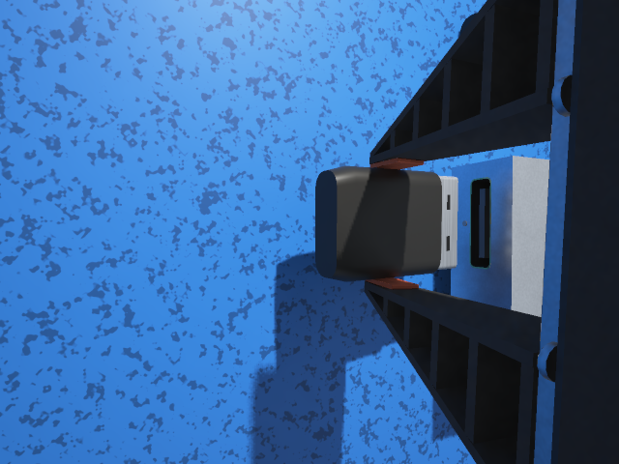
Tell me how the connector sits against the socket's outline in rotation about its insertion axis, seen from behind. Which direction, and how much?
Clockwise, 2 degrees

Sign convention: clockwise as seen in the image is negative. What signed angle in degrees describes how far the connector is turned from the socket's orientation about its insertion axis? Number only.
-2

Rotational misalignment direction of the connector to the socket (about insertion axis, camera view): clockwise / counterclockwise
clockwise

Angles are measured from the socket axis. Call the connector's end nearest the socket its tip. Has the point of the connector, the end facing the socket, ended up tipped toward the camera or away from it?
Away from it

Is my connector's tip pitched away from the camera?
Yes.

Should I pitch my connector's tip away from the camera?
No.
